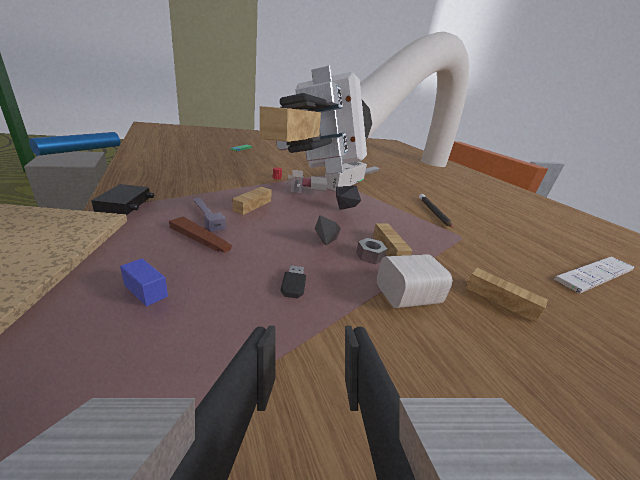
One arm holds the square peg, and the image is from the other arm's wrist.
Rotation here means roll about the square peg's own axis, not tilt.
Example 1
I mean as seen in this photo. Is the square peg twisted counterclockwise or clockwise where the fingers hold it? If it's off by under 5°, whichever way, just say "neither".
clockwise
